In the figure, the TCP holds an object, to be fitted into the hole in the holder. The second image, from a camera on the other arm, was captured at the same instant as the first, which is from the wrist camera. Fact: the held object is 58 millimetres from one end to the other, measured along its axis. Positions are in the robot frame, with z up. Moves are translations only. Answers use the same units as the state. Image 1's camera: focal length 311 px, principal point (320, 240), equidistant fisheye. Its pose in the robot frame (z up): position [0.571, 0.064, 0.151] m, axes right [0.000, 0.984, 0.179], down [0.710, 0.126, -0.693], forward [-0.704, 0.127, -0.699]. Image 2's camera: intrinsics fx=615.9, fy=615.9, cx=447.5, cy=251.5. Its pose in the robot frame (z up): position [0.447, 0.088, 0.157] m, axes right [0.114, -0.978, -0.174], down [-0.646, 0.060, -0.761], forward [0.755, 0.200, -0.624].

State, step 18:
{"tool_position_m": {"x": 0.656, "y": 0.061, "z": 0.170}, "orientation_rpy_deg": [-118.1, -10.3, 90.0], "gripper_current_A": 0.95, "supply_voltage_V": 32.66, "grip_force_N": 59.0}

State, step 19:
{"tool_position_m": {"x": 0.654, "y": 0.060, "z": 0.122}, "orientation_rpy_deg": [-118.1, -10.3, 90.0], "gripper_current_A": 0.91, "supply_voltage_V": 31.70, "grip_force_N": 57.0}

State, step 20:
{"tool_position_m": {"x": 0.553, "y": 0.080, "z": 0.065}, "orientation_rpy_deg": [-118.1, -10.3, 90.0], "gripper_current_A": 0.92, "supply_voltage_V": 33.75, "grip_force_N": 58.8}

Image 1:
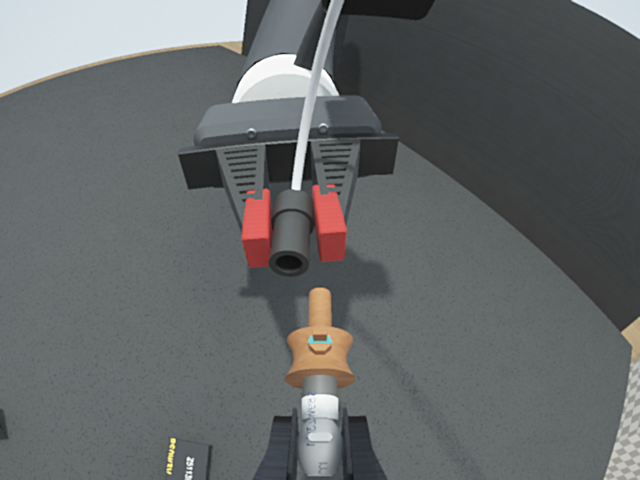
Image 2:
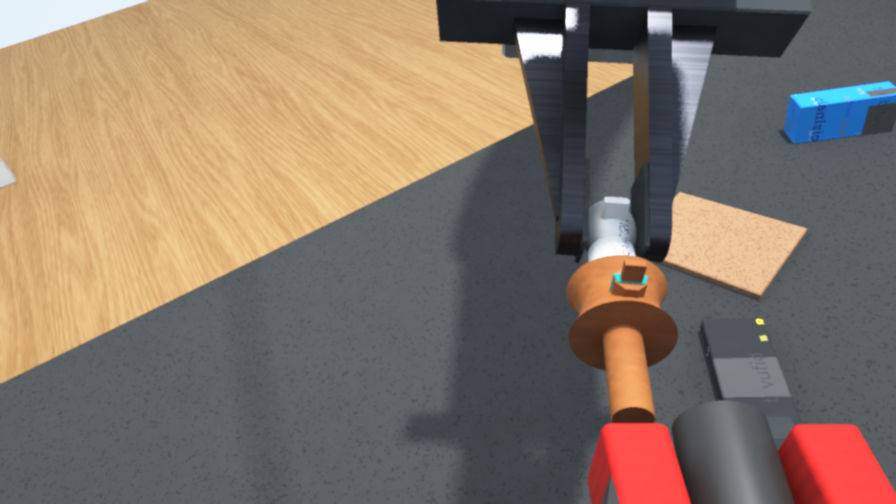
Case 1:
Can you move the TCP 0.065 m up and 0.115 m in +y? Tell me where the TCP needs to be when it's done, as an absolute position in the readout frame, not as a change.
{"x": 0.553, "y": 0.195, "z": 0.130}
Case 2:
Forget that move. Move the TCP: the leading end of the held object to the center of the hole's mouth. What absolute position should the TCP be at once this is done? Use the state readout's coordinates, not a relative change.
{"x": 0.547, "y": 0.068, "z": 0.071}
